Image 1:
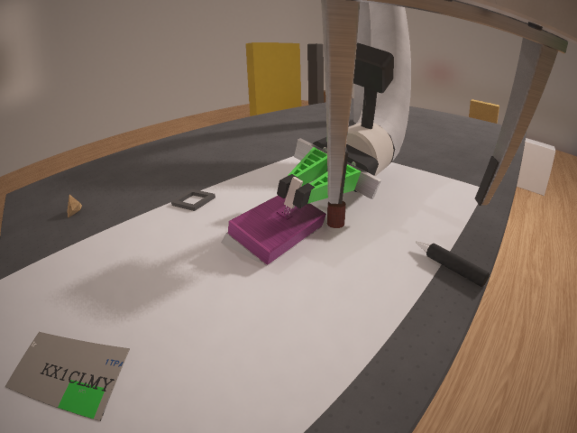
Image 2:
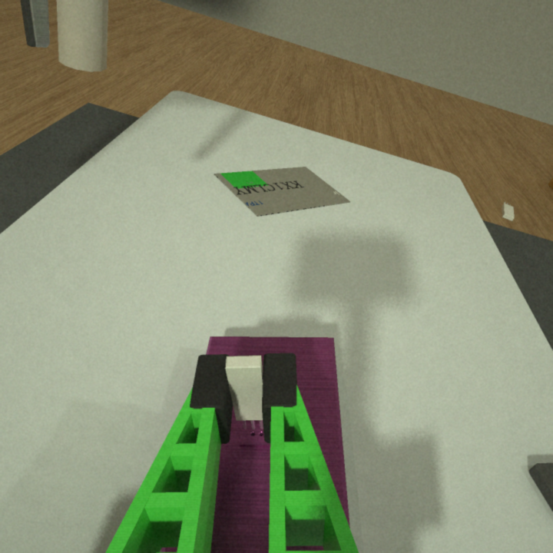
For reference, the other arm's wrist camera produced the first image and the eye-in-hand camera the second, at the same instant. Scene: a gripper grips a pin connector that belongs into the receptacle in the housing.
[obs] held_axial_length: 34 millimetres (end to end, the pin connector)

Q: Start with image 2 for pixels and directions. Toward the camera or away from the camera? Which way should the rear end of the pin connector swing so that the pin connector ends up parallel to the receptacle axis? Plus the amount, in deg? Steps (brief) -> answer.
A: If it were straight, the pin connector would be seen about 35° from end-on
It's seen about 27° from end-on
Its rear end leans 35 - 27 = 8° toward the camera, so its tip points away from the camera
=> Away, 8°
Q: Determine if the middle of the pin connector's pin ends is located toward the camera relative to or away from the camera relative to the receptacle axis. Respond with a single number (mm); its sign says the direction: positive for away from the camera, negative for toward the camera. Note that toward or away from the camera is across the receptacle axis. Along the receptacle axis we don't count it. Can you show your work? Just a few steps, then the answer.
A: Image 2: tip at (253, 427), receptacle at (261, 434)
Image 1: tip at (286, 213), receptacle at (284, 213)
Let g be the gap along the axis, d the offset away from image 2's camera, and s the offset to the right in image 2
s ≈ -2.1 mm
In image 2 it looks 2.0 mm out along the axis: 0.56 g + 0.83 d + 0.01 s = 2.0
In image 1 it looks 0.6 mm out along the axis: 0.79 g - 0.56 d + 0.25 s = 0.6
Solving: g = 2.1 mm, d = 1.0 mm
=> 1.0
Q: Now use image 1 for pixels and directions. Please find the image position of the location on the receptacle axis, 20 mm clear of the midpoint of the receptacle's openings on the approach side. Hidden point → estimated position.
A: (288, 195)
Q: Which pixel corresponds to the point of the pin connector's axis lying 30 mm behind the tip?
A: (296, 183)
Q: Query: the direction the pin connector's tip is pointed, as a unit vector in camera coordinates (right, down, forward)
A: [-0.27, 0.81, 0.52]
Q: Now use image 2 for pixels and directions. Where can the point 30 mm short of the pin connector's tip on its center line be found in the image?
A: (244, 371)
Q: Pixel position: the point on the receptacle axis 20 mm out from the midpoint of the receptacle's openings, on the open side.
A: (257, 391)
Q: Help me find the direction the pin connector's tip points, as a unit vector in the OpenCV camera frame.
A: [0.04, 0.71, 0.70]
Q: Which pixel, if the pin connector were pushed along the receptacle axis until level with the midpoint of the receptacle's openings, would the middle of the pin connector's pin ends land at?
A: (254, 431)
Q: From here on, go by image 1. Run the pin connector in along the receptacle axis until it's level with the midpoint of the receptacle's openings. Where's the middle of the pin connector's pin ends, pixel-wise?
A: (286, 215)
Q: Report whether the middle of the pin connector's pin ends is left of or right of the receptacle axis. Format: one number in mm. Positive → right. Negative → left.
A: 1.6
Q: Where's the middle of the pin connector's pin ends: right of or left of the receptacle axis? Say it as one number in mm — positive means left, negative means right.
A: -1.6
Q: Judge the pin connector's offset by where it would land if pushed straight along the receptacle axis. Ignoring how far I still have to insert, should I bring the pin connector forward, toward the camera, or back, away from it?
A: I should bring it back.
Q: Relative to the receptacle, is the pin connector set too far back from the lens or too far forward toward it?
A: Too far forward toward the lens, 1.8 mm.
